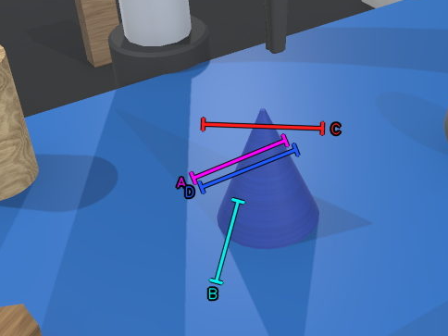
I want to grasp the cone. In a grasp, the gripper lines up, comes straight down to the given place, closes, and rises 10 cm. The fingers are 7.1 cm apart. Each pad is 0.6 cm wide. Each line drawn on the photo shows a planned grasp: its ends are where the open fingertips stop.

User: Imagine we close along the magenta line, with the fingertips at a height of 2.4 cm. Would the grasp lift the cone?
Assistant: No
